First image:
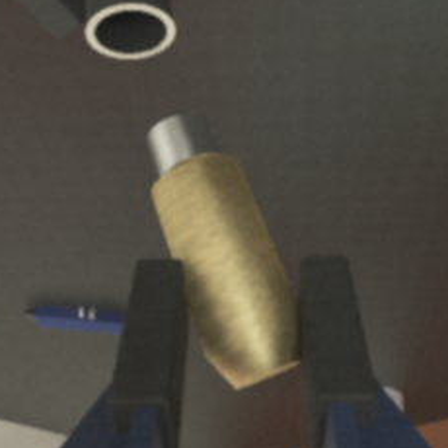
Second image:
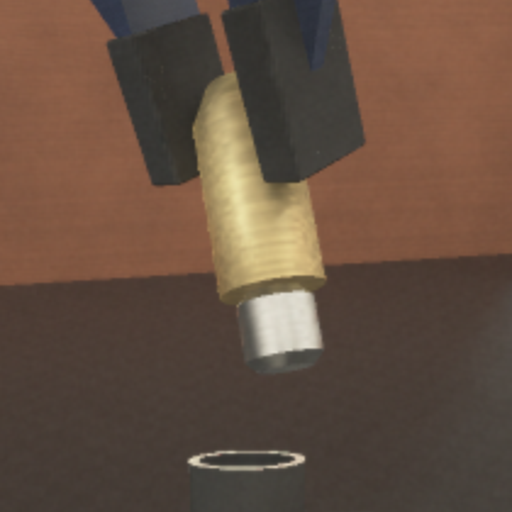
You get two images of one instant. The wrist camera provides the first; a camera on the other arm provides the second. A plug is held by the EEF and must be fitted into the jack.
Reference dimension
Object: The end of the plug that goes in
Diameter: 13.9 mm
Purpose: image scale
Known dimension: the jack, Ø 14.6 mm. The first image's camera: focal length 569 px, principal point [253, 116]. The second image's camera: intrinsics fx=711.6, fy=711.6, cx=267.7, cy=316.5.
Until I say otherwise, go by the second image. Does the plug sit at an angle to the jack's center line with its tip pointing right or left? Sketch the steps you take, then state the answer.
Tip at [286, 369]
50 mm back along its center line: [240, 105]
If it were straight, that would be at [282, 84]
The difference has a component of 42.3 px left
At about 5.52 px/mm, that's 42.3 / 5.52 = 7.7 mm
Its rear end leans asin(7.7 / 50) = 9° that way, so its tip points right
Answer: Right
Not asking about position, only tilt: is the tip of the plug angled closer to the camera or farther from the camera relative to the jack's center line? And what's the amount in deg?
Closer, 8 degrees
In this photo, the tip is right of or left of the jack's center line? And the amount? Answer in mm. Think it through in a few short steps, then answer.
Tip at [286, 369], jack at [247, 459]
Gap along the axis ≈ 13.0 mm
Pushed straight in, it lands at [287, 444]
Its miss has a component of 40.4 px right
Scale that way ≈ 6.21 px/mm
Offset = 40.4 / 6.21 = 6.5 mm
Answer: Right, 6.5 mm
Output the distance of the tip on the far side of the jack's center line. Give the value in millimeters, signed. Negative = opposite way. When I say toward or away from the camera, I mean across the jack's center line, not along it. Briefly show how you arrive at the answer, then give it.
The second image: tip at [286, 369], jack at [247, 459]
The first image: tip at [175, 123], jack at [131, 33]
Let g be the gap along the axis, d the offset away from the second image's camera, and s the offset to the right in the second image
s ≈ 6.5 mm
In the second image it looks 15.2 mm out along the axis: 0.99 g + 0.15 d = 15.2
In the first image it looks 7.8 mm across the axis (right is positive): 0.76 d - 0.65 s = 7.8
Solving: g = 13.0 mm, d = 15.8 mm
Answer: +15.8
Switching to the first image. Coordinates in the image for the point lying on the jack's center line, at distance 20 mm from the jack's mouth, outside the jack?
[138, 119]
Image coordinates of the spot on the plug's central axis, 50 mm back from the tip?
[262, 355]
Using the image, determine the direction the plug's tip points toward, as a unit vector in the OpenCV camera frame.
[-0.37, -0.82, 0.44]
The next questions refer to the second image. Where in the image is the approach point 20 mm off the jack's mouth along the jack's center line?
[245, 326]
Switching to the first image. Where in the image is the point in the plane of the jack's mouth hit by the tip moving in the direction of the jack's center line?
[169, 73]
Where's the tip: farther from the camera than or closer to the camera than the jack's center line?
Farther
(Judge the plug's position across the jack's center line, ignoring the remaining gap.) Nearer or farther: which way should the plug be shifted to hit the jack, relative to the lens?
Nearer
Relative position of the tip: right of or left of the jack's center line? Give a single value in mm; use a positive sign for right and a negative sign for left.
+7.2
